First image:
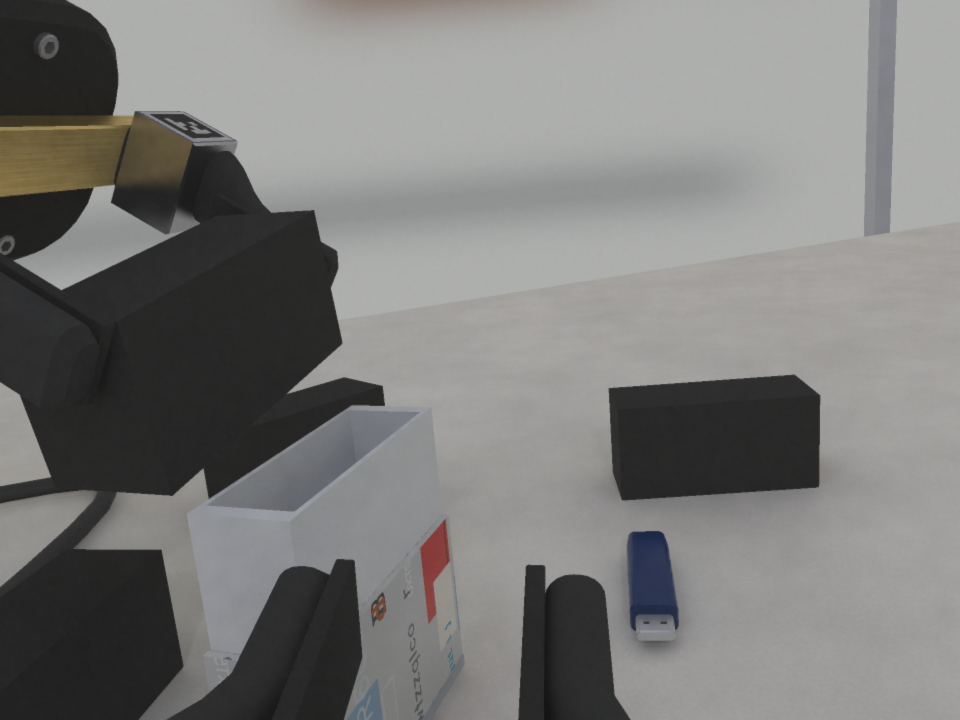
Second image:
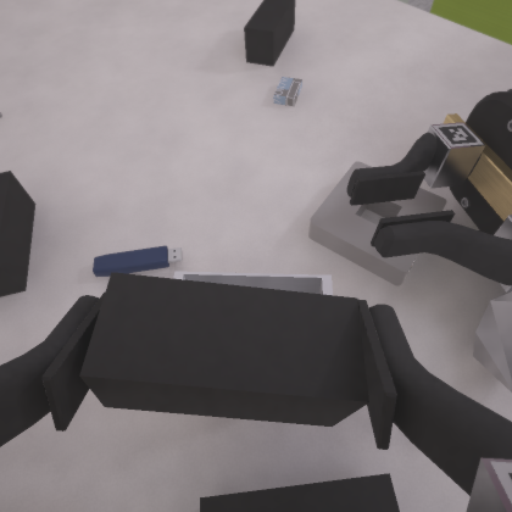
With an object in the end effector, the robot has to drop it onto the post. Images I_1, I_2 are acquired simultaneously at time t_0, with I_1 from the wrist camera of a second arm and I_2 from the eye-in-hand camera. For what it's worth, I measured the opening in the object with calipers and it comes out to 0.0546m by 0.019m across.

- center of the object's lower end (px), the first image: (218, 407)
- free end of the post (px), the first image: (326, 452)
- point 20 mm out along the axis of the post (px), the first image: (311, 340)
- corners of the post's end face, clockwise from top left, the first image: (186, 513), (352, 405), (431, 407), (289, 521)
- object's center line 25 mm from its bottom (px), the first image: (181, 279)
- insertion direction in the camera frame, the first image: [0.08, 0.97, 0.24]
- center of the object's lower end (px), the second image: (224, 370)
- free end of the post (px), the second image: (250, 297)
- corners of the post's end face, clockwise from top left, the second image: (174, 271), (331, 275), (335, 326), (165, 320)
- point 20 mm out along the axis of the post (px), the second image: (246, 266)
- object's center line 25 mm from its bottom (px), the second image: (231, 339)
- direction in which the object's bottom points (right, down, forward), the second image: [-0.12, 0.61, 0.78]
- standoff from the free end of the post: 6 mm
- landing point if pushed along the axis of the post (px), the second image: (226, 377)
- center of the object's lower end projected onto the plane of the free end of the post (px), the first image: (223, 437)
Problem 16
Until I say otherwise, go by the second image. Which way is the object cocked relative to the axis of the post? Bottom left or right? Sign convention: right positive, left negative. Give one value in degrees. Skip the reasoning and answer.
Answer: -9
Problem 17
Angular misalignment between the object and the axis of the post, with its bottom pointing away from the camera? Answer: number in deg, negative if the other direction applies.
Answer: 3
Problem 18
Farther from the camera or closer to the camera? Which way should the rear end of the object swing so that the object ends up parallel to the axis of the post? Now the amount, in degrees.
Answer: farther, 3 degrees
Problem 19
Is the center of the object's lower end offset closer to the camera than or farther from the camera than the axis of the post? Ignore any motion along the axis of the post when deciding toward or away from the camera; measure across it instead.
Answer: closer
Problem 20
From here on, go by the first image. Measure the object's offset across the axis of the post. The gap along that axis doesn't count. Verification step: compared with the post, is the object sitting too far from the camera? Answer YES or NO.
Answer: YES
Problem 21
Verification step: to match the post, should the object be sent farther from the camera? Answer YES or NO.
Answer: NO
